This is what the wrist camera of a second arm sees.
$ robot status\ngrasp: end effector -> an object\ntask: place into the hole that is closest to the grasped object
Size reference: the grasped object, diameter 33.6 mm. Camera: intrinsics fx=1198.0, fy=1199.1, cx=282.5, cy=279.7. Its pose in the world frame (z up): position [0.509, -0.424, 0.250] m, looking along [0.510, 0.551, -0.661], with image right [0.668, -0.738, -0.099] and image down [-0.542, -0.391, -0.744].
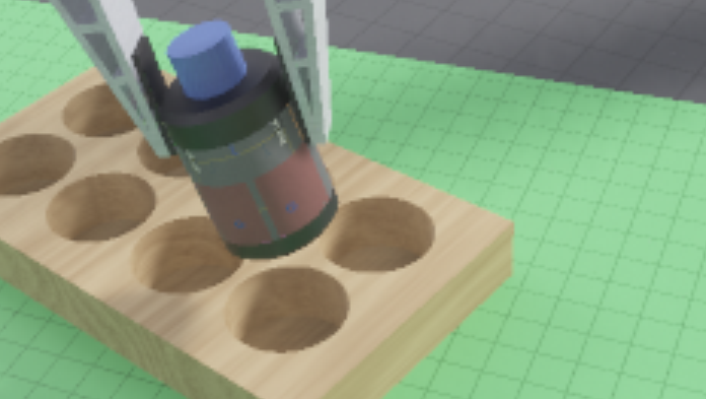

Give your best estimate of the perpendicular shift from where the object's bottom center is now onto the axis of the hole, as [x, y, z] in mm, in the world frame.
[-6.4, -3.9, 0.0]

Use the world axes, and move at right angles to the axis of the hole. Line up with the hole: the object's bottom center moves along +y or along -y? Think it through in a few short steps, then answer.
Move right ≈ -2.0 mm, along [0.73, -0.68, 0.00]
Move to the far side ≈ -7.2 mm, along [0.68, 0.73, 0.00]
y: -2.0 × -0.68 + -7.2 × 0.73 = -3.9 mm
So: -y

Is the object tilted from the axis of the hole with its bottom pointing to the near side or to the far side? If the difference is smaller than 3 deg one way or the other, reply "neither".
near side

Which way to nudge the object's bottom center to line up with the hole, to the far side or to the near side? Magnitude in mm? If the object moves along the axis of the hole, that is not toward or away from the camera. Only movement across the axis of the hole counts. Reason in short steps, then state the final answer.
Bottom at (283, 224), hole at (286, 307)
Gap along the axis ≈ 24.0 mm
Pushed straight in, it lands at (291, 289)
Its miss has a component of 17.0 px to the far side
Scale that way ≈ 2.37 px/mm
Offset = 17.0 / 2.37 = 7.2 mm
So: near side, 7.2 mm

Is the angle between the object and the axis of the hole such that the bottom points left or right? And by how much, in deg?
right, 15 deg

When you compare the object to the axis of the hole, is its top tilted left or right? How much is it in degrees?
left, 15 deg
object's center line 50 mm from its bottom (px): (211, 70)
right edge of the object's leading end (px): (333, 206)
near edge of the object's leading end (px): (285, 255)
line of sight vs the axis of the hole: 47 deg
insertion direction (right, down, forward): [0.10, 0.74, 0.66]
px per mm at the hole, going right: 3.6
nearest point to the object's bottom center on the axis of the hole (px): (277, 242)
